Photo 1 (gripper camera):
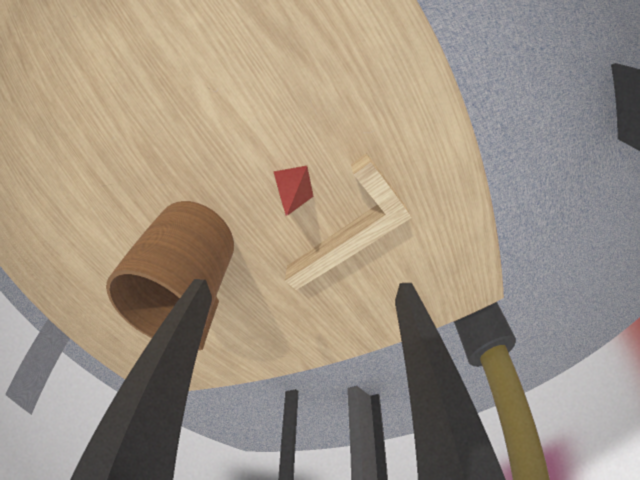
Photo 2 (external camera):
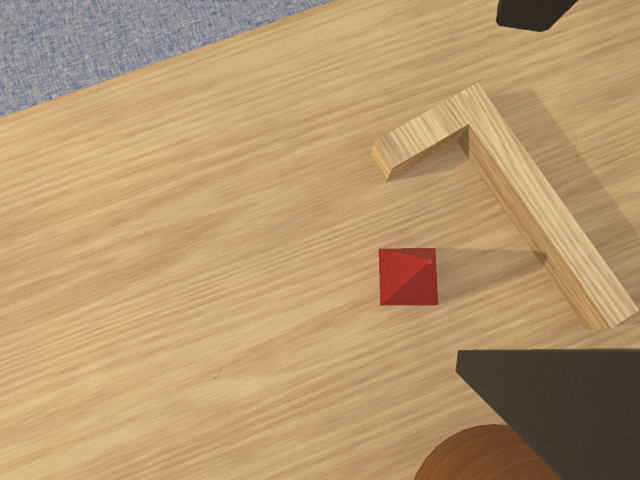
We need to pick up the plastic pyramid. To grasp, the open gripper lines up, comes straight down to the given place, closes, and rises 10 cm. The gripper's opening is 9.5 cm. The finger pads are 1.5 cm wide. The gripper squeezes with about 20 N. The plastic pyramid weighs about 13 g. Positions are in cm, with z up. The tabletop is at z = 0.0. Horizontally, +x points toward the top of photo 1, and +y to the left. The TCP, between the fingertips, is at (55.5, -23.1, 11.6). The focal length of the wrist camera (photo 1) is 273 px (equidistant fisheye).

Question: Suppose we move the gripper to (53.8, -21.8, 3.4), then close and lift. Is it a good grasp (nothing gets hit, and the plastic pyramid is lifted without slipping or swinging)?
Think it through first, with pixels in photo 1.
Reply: Open fingertips: (232, 229) and (354, 229)
Their height above the table: 3.4 cm
Way in: clear.
Between the pads: nothing. They close 0.9 cm to the side of it.
Answer: No
